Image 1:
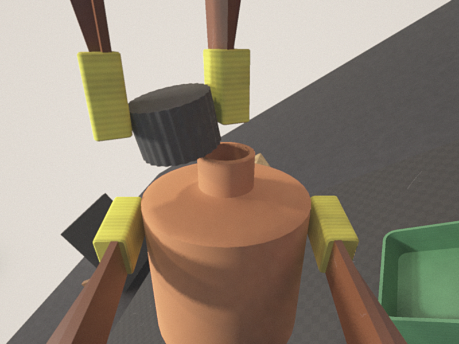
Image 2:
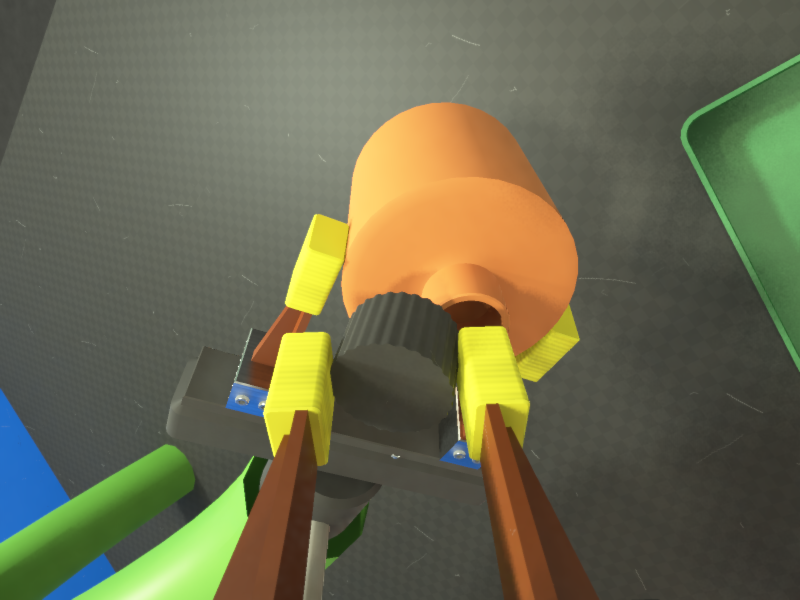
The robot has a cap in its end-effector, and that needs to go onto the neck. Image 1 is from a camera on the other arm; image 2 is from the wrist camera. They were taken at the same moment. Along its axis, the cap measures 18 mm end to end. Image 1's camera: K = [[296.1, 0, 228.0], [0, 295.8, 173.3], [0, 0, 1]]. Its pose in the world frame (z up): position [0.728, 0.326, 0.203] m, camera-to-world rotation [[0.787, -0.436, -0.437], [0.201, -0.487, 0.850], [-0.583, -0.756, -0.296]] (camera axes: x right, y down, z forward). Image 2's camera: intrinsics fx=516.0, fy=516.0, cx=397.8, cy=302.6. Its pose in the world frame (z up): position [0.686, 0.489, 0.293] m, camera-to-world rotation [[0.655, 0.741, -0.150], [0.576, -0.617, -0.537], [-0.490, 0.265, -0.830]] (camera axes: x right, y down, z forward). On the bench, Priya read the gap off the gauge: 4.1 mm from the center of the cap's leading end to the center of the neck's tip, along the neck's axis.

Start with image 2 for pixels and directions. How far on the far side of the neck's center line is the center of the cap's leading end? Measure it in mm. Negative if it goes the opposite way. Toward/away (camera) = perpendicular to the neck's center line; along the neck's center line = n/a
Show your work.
Image 2: leading end at (404, 337), neck at (467, 328)
Image 1: leading end at (182, 146), neck at (226, 151)
Let g be the gap along the axis, d the offset away from image 2's camera, and s the offset to the right in image 2
s ≈ -16.0 mm
In image 2 it looks -0.9 mm out along the axis: 0.65 g + 0.75 d + 0.07 s = -0.9
In image 1 it looks 1.9 mm out along the axis: 0.93 g - 0.31 d + 0.19 s = 1.9
Solving: g = 4.2 mm, d = -3.3 mm
Answer: -3.3

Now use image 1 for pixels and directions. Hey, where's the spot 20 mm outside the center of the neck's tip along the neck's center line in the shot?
(225, 97)

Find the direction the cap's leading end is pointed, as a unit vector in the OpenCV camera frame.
[0.18, 0.84, 0.51]

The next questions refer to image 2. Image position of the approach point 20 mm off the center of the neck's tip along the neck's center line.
(479, 386)

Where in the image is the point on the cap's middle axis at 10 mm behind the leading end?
(396, 366)

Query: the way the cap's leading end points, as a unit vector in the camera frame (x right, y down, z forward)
[0.18, -0.60, 0.78]

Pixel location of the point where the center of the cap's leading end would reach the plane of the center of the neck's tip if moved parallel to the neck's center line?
(403, 326)

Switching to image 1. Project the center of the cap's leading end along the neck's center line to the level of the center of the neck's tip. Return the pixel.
(183, 157)
